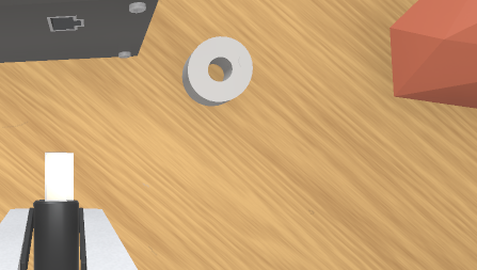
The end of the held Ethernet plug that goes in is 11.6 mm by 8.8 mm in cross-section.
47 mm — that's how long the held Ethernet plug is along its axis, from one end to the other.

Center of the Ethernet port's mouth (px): [62, 23]
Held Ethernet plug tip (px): [56, 152]
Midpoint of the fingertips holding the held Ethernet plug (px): [56, 214]
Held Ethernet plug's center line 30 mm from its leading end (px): [56, 247]
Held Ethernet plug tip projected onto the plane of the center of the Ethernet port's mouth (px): [51, 23]

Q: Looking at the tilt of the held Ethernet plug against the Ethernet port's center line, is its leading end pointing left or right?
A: Right

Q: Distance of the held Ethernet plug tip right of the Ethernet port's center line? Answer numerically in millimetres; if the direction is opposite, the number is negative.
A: -4

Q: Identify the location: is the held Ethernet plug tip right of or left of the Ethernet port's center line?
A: Left

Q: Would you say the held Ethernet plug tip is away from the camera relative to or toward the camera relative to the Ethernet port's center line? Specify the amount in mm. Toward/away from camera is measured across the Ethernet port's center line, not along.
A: Toward, 1 mm
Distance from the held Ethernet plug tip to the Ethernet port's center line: 4 mm
